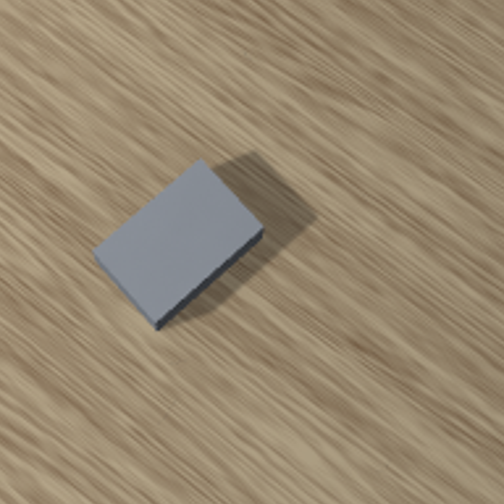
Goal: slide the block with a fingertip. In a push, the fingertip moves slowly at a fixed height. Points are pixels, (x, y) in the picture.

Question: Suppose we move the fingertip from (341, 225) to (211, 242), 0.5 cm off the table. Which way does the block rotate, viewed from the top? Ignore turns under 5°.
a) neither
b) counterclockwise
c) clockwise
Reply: a
